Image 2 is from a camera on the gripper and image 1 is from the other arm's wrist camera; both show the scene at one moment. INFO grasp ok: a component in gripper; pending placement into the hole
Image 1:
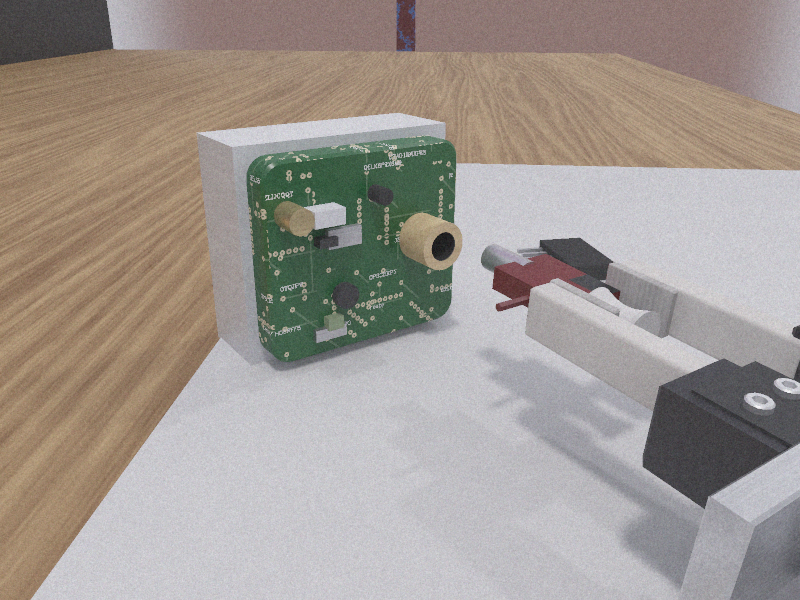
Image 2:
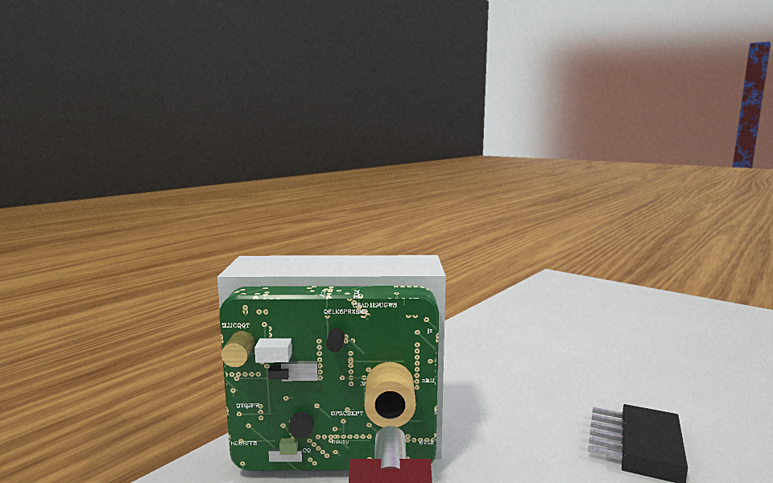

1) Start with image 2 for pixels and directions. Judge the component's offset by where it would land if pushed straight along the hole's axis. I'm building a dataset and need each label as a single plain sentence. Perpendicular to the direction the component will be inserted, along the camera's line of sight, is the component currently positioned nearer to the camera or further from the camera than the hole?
It is positioned nearer to the camera.
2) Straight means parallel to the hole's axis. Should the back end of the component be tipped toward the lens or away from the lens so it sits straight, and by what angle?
Toward the lens, 4°
